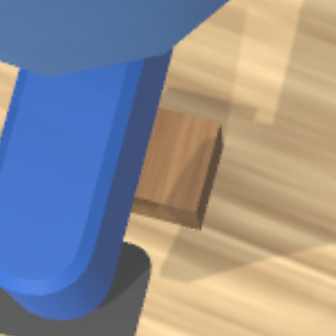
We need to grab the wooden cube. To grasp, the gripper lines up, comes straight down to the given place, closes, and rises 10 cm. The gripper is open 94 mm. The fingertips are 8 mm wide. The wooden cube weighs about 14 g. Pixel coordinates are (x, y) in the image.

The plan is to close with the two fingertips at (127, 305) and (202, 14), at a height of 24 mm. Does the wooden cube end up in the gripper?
Yes
